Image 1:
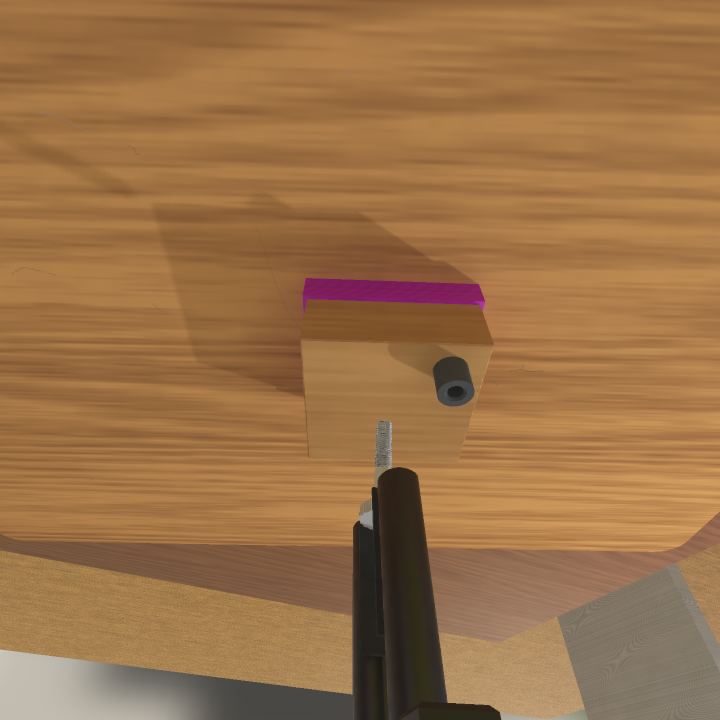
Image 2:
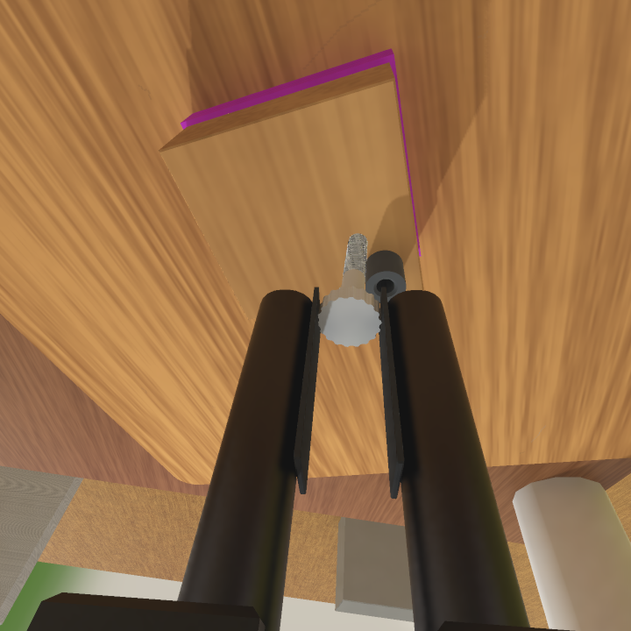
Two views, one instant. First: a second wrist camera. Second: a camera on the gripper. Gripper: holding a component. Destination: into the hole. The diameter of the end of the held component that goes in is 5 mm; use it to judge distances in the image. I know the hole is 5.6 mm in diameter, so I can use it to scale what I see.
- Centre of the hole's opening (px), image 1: (455, 393)
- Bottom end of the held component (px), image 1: (384, 424)
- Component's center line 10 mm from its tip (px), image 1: (383, 450)
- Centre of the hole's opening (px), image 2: (385, 288)
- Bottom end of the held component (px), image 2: (357, 241)
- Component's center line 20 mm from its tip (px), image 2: (353, 285)
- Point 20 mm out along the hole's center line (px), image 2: (389, 332)
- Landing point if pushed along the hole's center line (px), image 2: (358, 221)
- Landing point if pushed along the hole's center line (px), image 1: (383, 398)

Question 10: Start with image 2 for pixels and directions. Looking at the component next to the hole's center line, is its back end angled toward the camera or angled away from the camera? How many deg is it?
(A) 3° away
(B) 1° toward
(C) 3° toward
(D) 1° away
C

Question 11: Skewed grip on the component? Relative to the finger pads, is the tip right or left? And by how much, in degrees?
4° right

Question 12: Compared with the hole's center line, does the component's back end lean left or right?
Left

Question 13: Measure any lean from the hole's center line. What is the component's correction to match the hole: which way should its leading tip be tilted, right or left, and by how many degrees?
Left, 3 degrees

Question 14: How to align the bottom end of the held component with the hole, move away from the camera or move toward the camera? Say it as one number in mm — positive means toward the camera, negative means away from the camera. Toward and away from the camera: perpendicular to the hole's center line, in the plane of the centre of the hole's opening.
-23

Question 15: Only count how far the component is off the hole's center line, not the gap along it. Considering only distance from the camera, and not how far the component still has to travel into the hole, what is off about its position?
It is too close to the camera
